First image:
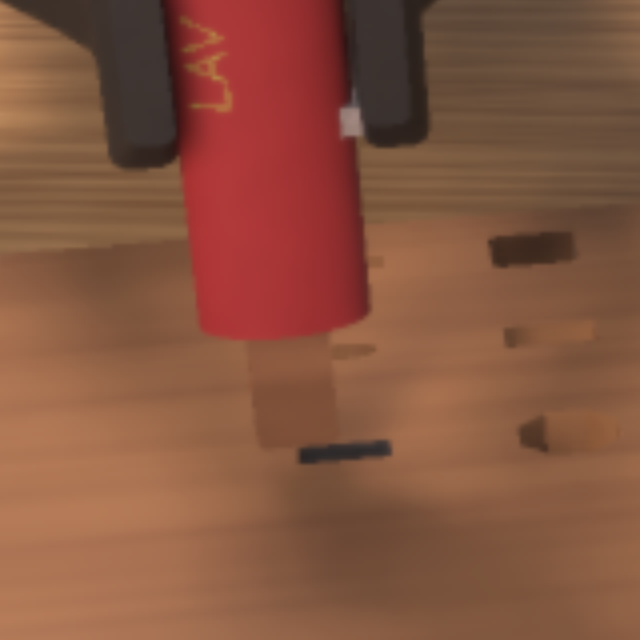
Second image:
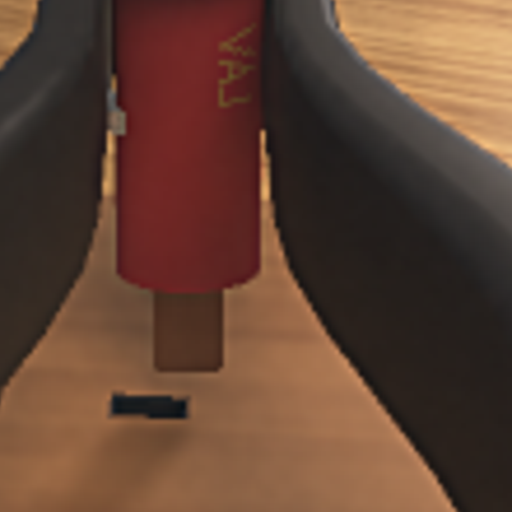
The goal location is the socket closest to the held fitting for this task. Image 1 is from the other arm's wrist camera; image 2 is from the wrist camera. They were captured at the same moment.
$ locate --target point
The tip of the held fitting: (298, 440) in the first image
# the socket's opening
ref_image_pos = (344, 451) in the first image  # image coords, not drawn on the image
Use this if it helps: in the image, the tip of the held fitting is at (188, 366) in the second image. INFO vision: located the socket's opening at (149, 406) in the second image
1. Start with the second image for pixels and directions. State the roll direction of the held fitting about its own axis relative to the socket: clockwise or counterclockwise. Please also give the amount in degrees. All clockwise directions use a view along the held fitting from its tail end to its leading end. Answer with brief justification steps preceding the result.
Across its leading end, its midline runs from (158, 367) to (218, 366)
Matched to the socket, that would run from (158, 365) to (218, 367)
So it's rolled about 5° counterclockwise
So: counterclockwise, 5°
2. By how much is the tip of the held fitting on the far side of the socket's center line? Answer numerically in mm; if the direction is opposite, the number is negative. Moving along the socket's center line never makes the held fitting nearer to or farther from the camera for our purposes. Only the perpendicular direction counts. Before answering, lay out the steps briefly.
The second image: leading end at (188, 366), socket at (149, 406)
The first image: leading end at (298, 440), socket at (344, 451)
Let g be the gap along the axis, d the offset away from the second image's camera, and s the offset to the right in the second image
s ≈ 2.9 mm
In the second image it looks 2.9 mm out along the axis: 0.79 g + 0.61 d - 0.01 s = 2.9
In the first image it looks 1.0 mm out along the axis: 0.91 g - 0.42 d - 0.02 s = 1.0
Solving: g = 2.1 mm, d = 2.1 mm
So: 2.1
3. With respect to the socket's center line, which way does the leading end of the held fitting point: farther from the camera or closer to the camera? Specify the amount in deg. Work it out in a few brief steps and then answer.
Leading end at (188, 366)
20 mm back along its center line: (188, 128)
If it were straight, that would be at (191, 131)
The difference has a component of 3.2 px farther from the camera
At about 6.81 px/mm, that's 3.2 / 6.81 = 0.5 mm
Its tail end leans asin(0.5 / 20) = 1° that way, so its leading end points closer to the camera
So: closer, 1°
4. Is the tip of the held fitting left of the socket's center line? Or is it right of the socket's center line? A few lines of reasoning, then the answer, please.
Leading end at (188, 366), socket at (149, 406)
Gap along the axis ≈ 2.1 mm
Pushed straight in, it lands at (187, 389)
Its miss has a component of 38.4 px right
Scale that way ≈ 13.32 px/mm
Offset = 38.4 / 13.32 = 2.9 mm
So: right
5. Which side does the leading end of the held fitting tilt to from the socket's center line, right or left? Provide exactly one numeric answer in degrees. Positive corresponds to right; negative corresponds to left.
1
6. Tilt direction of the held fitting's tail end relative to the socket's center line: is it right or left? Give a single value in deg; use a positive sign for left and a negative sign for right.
1
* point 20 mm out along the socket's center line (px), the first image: (312, 156)
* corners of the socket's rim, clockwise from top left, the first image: (303, 449), (386, 441), (386, 454), (303, 462)
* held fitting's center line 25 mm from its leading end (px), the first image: (259, 61)
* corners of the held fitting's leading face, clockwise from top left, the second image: (158, 360), (217, 360), (218, 372), (158, 373)
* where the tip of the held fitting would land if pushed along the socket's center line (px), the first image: (301, 470)
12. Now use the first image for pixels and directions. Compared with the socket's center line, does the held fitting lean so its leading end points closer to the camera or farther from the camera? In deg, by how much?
farther, 1°
